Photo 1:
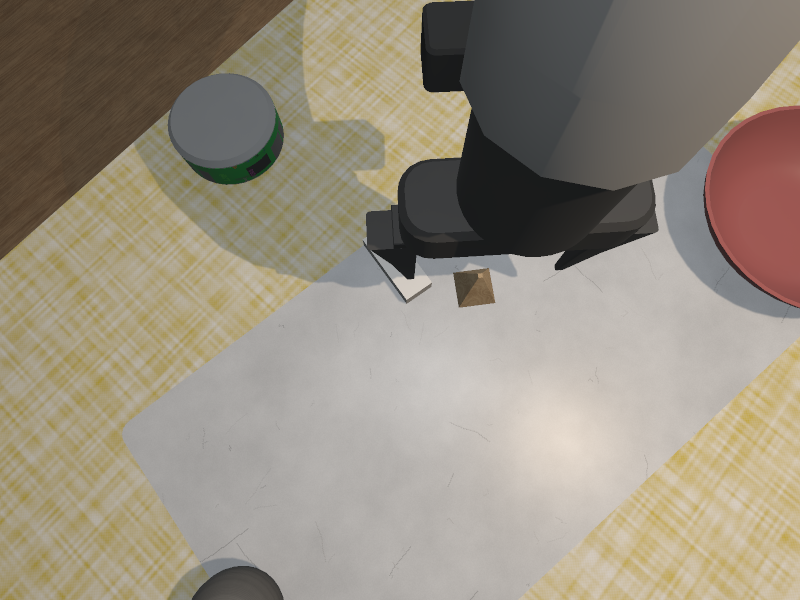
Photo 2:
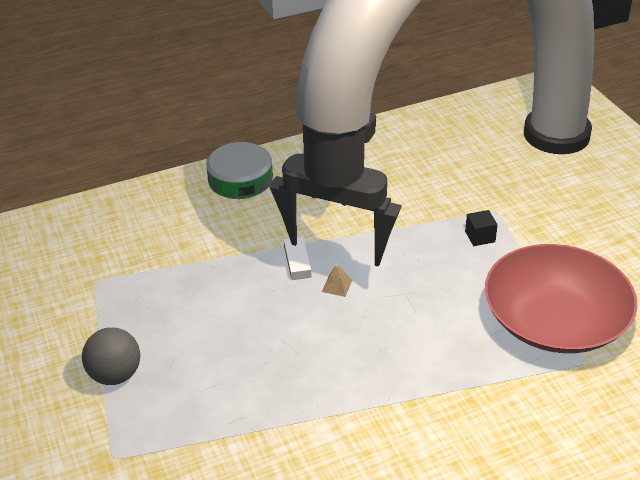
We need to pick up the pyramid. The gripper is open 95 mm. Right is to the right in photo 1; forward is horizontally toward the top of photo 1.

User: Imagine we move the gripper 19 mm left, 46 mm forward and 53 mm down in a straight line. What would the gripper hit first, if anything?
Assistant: The eraser
